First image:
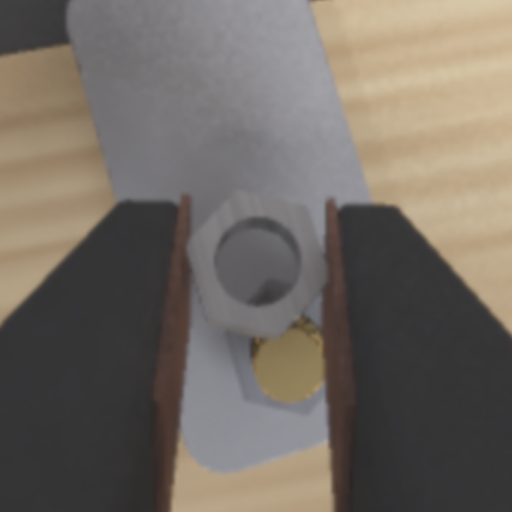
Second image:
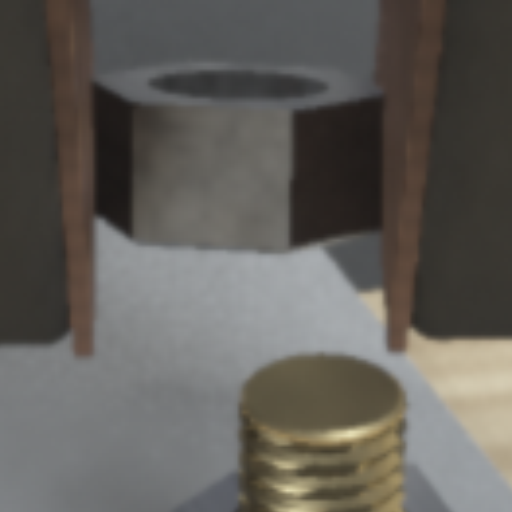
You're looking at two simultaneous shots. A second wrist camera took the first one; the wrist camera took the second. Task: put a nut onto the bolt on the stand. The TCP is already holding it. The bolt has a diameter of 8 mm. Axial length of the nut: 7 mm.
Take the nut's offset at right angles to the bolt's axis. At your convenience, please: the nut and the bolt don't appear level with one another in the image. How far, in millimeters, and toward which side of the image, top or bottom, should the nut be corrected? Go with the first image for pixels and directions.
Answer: Toward the bottom, 10.3 mm

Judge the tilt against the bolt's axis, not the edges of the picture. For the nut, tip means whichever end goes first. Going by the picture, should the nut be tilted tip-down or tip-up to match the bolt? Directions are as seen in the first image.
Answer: tip-up

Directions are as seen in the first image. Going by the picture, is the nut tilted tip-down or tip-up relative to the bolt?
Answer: tip-down

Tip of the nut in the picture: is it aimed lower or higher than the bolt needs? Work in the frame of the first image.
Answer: lower

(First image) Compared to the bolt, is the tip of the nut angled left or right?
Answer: Left.

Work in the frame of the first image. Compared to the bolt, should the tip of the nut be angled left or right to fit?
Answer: Right.

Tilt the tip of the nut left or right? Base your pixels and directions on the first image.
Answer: Right

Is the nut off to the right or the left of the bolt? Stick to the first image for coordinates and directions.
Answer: It's off to the left.

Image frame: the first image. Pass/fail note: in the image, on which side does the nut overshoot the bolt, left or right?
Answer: Left
